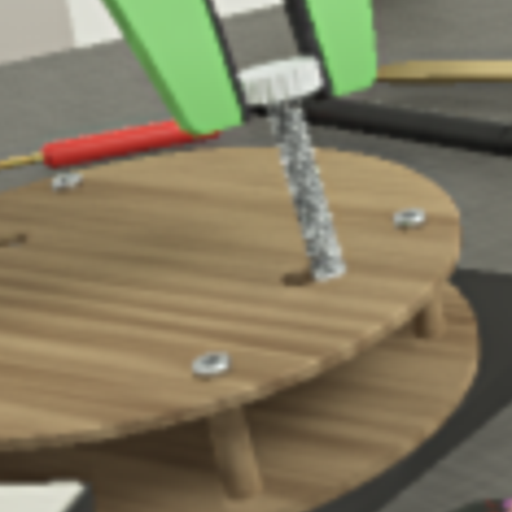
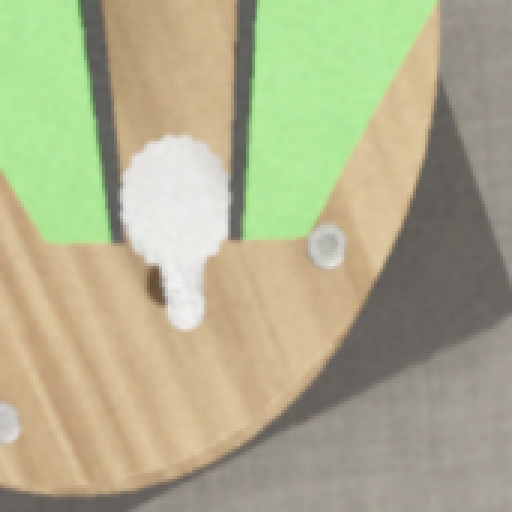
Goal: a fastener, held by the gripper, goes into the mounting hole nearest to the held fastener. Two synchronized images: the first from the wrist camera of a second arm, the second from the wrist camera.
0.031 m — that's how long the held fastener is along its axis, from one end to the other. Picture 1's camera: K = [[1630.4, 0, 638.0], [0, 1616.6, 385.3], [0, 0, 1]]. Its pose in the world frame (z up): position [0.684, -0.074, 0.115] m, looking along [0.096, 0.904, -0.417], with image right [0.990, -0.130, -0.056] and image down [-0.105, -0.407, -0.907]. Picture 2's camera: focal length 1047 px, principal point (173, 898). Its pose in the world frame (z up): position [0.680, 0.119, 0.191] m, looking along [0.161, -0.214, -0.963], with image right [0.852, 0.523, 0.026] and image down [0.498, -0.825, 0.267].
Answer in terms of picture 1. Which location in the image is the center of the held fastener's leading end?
(329, 274)
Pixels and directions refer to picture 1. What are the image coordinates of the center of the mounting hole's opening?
(302, 276)
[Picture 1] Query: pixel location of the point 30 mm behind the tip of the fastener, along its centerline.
(275, 76)
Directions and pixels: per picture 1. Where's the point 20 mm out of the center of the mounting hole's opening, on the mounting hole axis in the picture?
(274, 150)
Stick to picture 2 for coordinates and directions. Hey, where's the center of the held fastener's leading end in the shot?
(185, 311)
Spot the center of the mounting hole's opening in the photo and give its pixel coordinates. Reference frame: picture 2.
(166, 282)
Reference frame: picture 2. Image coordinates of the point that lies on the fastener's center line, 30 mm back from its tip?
(175, 201)
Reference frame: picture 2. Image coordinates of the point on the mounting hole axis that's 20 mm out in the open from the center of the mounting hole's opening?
(155, 238)
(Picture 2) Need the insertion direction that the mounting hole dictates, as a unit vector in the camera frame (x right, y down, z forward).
[0.05, -0.30, 0.95]
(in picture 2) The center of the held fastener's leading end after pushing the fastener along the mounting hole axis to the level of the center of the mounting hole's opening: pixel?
(185, 311)
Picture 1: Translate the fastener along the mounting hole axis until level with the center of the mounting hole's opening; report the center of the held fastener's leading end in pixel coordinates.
(329, 277)
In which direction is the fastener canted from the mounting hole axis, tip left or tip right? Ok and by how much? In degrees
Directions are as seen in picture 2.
0 degrees
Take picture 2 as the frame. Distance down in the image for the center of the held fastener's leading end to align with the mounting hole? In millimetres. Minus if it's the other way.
-3.6
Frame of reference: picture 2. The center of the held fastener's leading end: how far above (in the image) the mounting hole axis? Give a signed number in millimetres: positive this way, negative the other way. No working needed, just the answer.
-3.6
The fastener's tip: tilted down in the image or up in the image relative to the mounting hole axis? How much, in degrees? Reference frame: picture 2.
Down, 8 degrees
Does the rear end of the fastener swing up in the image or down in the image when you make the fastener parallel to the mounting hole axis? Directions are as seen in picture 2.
Down
